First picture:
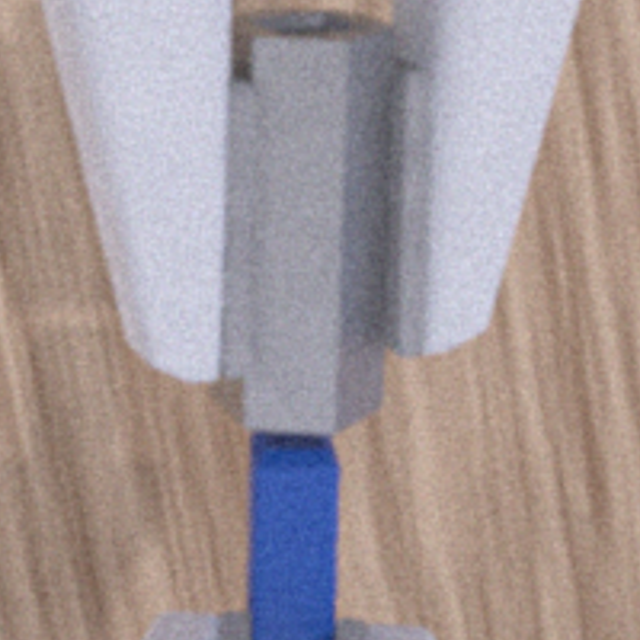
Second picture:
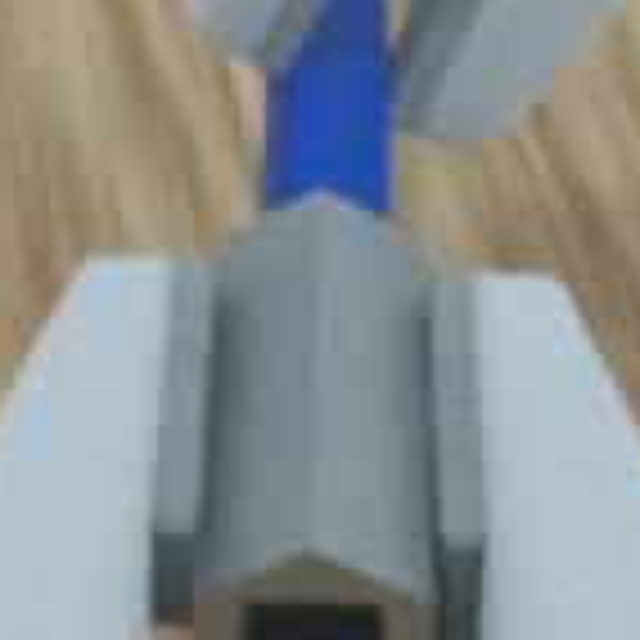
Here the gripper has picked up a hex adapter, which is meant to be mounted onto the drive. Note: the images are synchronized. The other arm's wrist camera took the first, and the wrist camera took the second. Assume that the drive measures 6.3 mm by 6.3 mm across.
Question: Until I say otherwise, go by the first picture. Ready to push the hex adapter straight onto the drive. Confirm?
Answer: No. Turn the hex adapter 19.8° clockwise, as seen from its back end. Then push it straight on.
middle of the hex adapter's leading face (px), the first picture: (295, 405)
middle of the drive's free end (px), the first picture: (294, 438)
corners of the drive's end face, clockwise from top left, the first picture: (256, 425), (324, 424), (333, 452), (262, 452)
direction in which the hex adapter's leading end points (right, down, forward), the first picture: [-0.01, 0.98, 0.22]
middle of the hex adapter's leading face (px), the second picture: (321, 282)
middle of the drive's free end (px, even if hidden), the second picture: (323, 253)
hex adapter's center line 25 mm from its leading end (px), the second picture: (314, 594)
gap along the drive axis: 2.6 mm
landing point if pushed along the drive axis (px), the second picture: (322, 254)
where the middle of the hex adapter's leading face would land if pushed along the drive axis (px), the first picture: (294, 438)
